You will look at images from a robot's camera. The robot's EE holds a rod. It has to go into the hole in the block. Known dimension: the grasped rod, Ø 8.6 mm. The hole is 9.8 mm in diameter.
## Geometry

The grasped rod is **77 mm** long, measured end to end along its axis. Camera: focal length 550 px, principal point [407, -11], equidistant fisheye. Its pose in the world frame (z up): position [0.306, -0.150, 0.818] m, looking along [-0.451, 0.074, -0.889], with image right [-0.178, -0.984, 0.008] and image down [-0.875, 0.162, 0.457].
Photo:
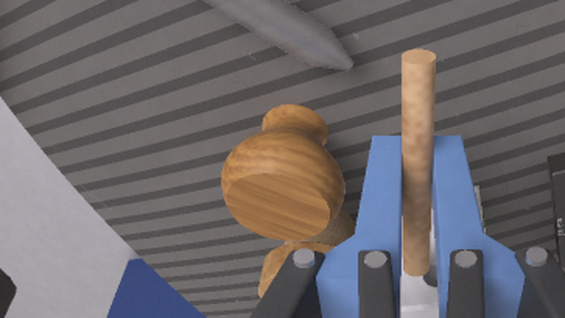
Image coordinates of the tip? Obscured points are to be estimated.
[416, 267]
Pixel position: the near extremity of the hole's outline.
[441, 285]
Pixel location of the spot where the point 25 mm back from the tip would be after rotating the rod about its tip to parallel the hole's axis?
[401, 221]
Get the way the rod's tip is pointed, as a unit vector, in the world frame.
[-0.97, 0.18, 0.14]
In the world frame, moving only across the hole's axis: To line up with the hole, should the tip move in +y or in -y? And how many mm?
6 mm -y
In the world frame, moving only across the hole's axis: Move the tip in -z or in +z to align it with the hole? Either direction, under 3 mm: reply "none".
none
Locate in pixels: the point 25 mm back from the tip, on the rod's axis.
[416, 212]
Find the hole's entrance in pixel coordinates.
[437, 274]
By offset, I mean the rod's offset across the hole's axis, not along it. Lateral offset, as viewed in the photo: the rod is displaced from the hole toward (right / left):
Left
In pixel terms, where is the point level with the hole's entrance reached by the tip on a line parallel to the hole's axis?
[420, 279]
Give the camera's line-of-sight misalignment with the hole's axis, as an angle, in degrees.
34
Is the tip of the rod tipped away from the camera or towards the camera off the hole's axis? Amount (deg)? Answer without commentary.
6° towards
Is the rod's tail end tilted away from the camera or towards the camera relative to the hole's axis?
away
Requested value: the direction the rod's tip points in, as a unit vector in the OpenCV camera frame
[0.00, 0.94, 0.33]
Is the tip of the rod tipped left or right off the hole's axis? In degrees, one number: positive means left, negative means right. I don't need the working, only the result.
12
